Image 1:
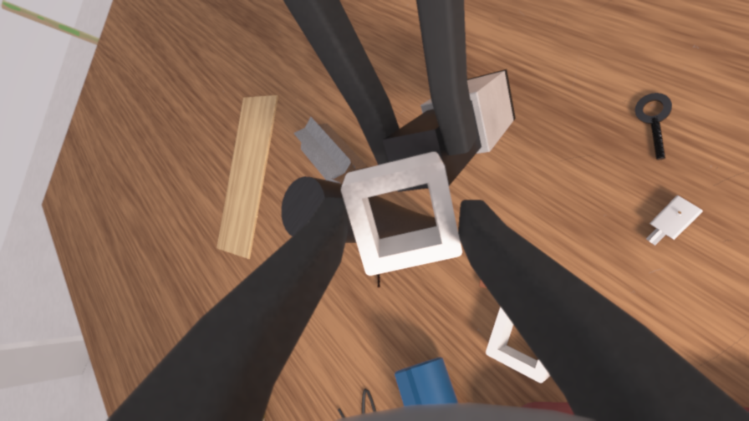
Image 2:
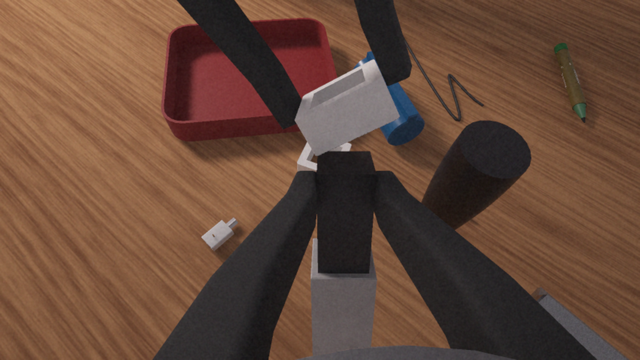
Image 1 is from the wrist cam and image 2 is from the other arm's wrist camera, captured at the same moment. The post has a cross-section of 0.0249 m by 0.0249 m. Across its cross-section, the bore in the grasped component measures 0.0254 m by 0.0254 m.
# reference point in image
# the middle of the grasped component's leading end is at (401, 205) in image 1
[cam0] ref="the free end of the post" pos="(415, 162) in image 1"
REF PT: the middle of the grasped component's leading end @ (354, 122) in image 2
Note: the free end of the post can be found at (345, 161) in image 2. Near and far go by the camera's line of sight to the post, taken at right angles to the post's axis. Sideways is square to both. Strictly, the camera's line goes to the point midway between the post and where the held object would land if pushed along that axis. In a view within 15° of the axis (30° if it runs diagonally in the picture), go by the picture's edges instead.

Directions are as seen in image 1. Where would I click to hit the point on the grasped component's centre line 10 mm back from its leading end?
(402, 214)

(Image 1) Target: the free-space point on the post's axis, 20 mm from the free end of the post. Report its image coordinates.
(395, 180)

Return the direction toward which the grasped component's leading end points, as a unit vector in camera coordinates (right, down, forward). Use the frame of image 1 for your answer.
[0.02, -0.35, 0.94]

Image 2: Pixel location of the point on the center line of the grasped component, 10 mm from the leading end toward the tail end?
(345, 103)

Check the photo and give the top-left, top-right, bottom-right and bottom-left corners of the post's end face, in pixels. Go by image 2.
(317, 151), (370, 150), (376, 174), (316, 174)

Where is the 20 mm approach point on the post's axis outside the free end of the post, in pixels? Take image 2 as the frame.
(346, 118)

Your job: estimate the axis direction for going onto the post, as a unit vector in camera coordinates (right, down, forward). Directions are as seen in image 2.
[0.01, 0.89, 0.46]

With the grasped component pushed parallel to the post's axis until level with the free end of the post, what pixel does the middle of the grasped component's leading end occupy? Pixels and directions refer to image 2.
(353, 149)

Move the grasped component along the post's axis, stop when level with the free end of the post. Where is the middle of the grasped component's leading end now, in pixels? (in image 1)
(413, 193)

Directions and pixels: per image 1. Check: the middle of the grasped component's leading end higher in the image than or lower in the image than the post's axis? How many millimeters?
Lower, 9 mm

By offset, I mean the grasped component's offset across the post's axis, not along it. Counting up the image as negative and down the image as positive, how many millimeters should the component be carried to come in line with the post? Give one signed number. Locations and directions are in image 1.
-9 mm

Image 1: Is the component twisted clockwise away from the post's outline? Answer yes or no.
Yes

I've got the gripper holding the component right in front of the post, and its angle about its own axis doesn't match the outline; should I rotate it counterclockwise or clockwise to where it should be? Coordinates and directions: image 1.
Rotate it 2° counterclockwise.

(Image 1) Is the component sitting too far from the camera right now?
Yes

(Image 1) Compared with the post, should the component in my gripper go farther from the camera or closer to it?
It should go closer to the camera.

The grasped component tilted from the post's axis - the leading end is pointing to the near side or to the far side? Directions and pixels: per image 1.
Far side

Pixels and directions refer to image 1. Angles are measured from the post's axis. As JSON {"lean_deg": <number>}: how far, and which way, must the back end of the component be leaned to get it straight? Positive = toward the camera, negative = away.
{"lean_deg": -24}

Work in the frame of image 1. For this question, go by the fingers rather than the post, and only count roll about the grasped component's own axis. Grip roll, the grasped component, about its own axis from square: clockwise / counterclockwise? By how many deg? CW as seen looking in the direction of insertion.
Counterclockwise, 15°

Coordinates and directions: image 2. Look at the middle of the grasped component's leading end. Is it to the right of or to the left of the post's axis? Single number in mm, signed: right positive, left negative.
4

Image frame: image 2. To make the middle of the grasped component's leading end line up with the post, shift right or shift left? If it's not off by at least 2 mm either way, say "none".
Left
